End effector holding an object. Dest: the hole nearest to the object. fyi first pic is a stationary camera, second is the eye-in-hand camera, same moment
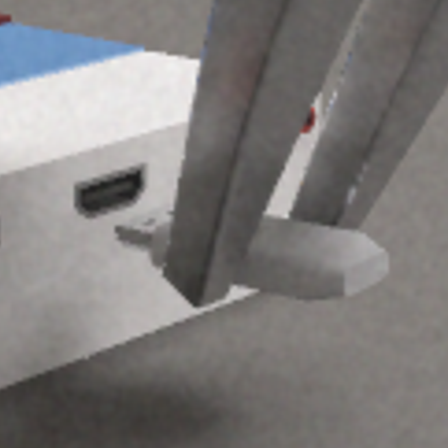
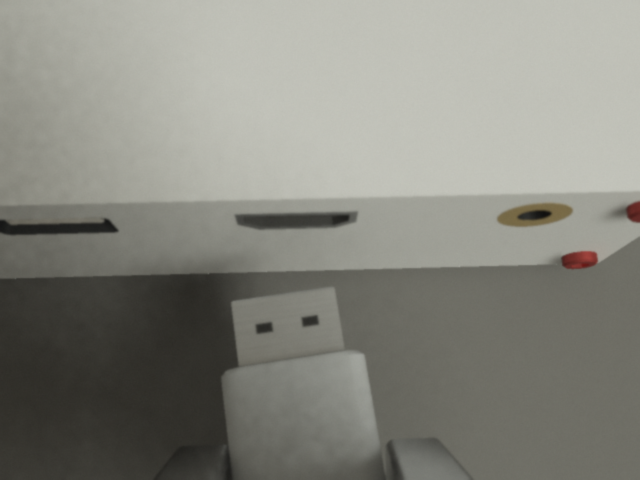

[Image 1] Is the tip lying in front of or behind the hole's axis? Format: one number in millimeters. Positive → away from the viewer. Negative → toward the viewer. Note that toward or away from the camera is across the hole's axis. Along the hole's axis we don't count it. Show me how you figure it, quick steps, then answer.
Image 1: tip at (141, 226), hole at (110, 192)
Image 2: tip at (283, 296), hole at (296, 220)
Let g be the gap along the axis, d the offset away from image 1's camera, and s the offset downward in image 1
s ≈ 4.1 mm
In image 1 it looks 6.5 mm out along the axis: 0.69 g + 0.72 d - 0.01 s = 6.5
In image 2 it looks -2.1 mm across the axis (right is positive): 0.91 d - 0.41 s = -2.1
Solving: g = 10.0 mm, d = -0.5 mm
Final answer: -0.5
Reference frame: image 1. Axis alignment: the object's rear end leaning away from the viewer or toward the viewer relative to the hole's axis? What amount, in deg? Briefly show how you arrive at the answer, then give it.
Tip at (141, 226)
30 mm back along its center line: (287, 257)
If it were straight, that would be at (272, 263)
The difference has a component of 14.2 px away from the viewer
At about 4.18 px/mm, that's 14.2 / 4.18 = 3.4 mm
Its rear end leans asin(3.4 / 30) = 7° that way, so its tip points toward the viewer
Final answer: 7° away
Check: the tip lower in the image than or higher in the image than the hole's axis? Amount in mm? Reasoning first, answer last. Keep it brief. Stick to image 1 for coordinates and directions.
Tip at (141, 226), hole at (110, 192)
Gap along the axis ≈ 9.8 mm
Pushed straight in, it lands at (102, 215)
Its miss has a component of 24.1 px toward the bottom of the picture
Scale that way ≈ 5.86 px/mm
Offset = 24.1 / 5.86 = 4.1 mm
Final answer: 4.1 mm lower
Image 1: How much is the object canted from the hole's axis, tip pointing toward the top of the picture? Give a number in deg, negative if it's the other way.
-3
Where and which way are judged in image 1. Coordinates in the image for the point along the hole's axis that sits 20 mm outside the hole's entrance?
(192, 214)
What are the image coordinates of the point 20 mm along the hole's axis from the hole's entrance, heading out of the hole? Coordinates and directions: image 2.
(300, 368)
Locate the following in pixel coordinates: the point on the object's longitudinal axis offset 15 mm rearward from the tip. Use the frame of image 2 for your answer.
(299, 407)
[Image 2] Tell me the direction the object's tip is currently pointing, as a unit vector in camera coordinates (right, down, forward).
[-0.16, -0.94, 0.29]
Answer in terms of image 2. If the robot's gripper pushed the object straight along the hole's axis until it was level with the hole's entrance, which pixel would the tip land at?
(282, 229)
